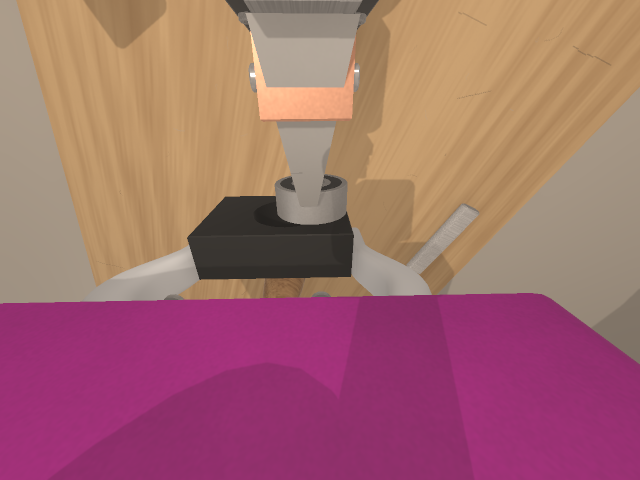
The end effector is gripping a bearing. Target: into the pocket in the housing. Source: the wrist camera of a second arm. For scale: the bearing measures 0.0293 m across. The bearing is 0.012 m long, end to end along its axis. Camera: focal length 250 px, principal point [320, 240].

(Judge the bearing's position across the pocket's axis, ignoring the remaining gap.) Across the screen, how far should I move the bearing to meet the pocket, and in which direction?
10.1 mm to the left
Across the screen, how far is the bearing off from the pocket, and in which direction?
10.1 mm to the right
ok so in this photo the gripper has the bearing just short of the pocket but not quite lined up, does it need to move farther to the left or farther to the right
farther to the left
